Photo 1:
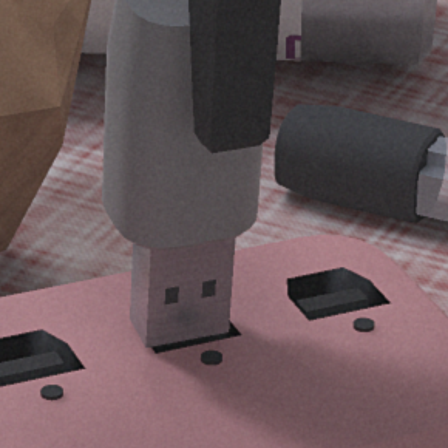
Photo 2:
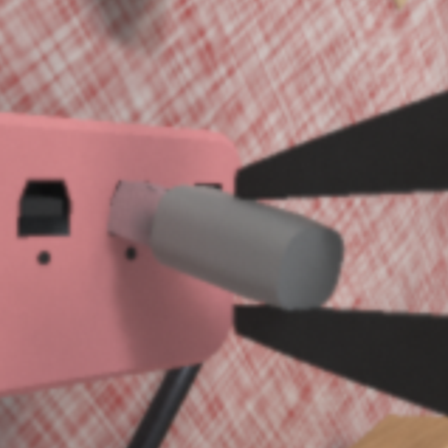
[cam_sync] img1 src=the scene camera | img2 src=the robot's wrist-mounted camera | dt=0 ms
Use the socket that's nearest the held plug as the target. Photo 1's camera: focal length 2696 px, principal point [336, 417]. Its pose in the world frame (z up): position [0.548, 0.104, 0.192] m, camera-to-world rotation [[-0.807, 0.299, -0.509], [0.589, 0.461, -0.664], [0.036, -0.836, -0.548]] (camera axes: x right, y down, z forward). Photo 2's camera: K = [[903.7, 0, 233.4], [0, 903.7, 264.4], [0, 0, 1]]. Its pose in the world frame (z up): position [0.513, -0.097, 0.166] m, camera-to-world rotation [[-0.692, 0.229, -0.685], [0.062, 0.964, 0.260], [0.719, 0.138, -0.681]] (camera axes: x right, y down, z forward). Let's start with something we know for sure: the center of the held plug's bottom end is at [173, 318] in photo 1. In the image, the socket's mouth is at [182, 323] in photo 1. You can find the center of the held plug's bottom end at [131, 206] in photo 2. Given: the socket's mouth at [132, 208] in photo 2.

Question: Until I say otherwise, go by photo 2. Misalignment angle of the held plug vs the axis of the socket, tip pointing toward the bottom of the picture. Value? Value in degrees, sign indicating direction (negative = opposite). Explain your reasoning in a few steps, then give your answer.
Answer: Tip at [131, 206]
30 mm back along its center line: [283, 259]
If it were straight, that would be at [288, 229]
The difference has a component of 30.7 px toward the bottom of the picture
At about 8.15 px/mm, that's 30.7 / 8.15 = 3.8 mm
Its tail end leans asin(3.8 / 30) = 7° that way, so its tip points toward the top of the picture
=> -7
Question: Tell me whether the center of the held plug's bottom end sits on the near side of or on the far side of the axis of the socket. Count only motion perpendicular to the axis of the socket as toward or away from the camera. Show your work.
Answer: Photo 2: tip at [131, 206], socket at [132, 208]
Photo 1: tip at [173, 318], socket at [182, 323]
Let g be the gap along the axis, d the offset away from photo 2's camera, and s the offset downward in photo 2
s ≈ -0.2 mm
In photo 2 it looks -0.2 mm out along the axis: 0.65 g + 0.76 d = -0.2
In photo 1 it looks -0.8 mm across the axis (right is positive): 0.96 d + 0.28 s = -0.8
Solving: g = 0.6 mm, d = -0.8 mm
=> Near side
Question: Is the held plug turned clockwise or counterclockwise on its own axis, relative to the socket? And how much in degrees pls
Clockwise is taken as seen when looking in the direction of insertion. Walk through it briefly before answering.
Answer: Across its tip, its midline runs from [127, 230] to [135, 181]
Matched to the socket, that would run from [128, 230] to [134, 181]
So it's rolled about 2° clockwise
=> Clockwise, 2 degrees
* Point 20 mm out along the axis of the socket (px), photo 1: [183, 128]
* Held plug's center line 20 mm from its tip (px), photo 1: [183, 136]
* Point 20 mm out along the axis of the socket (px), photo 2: [230, 222]
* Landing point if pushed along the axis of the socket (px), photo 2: [128, 205]
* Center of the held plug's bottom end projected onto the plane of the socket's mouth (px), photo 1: [173, 323]
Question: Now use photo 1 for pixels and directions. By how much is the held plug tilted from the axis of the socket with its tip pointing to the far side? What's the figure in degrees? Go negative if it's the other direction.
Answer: 7
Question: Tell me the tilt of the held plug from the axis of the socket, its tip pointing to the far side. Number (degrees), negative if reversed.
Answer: 7
